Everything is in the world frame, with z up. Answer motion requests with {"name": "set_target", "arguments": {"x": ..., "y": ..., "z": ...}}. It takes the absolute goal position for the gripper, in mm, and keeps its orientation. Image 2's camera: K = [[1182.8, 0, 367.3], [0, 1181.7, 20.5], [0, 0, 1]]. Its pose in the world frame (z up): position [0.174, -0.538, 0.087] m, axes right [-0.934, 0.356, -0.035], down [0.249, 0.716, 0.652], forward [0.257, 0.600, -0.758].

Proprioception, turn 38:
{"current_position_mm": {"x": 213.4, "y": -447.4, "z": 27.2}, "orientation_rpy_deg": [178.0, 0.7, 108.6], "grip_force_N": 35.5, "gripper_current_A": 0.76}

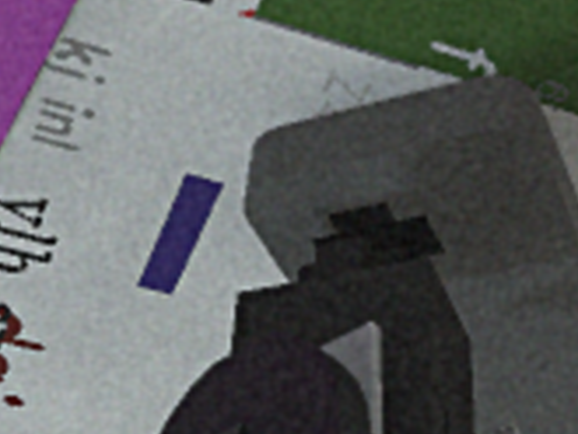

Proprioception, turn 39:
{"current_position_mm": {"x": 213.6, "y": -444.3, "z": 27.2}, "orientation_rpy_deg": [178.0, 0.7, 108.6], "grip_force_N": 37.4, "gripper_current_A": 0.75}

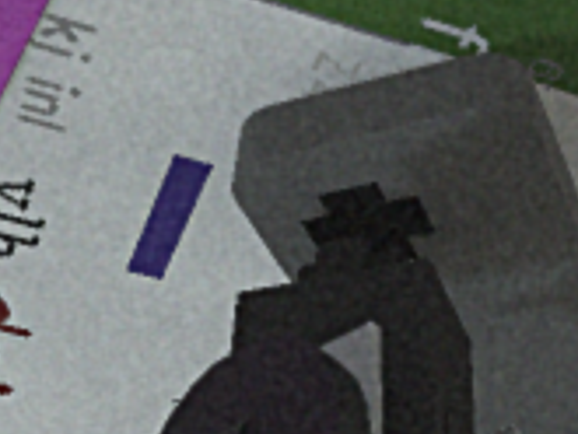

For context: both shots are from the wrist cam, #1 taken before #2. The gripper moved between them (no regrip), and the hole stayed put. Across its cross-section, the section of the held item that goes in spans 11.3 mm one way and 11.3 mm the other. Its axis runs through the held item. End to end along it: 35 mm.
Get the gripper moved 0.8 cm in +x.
{"name": "set_target", "arguments": {"x": 221.6, "y": -444.3, "z": 27.2}}

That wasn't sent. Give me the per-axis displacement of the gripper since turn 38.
{"x": 0.2, "y": 3.1, "z": 0.0}
